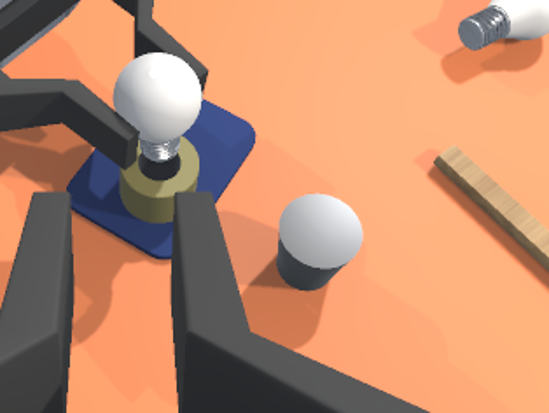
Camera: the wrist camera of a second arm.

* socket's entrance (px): (159, 162)
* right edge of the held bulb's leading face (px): (179, 145)
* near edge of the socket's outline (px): (158, 181)
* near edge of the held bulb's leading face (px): (158, 162)
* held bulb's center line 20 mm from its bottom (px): (158, 114)
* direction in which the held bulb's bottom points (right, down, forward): [0.07, 0.42, 0.90]
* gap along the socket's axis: 11 mm
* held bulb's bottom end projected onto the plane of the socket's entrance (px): (158, 162)
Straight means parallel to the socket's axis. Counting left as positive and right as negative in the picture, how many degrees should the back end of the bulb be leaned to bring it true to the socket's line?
-3°
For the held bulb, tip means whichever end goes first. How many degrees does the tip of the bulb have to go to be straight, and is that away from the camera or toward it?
4°, toward the camera
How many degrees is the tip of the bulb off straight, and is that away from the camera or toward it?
4°, away from the camera
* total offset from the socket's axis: 0 mm
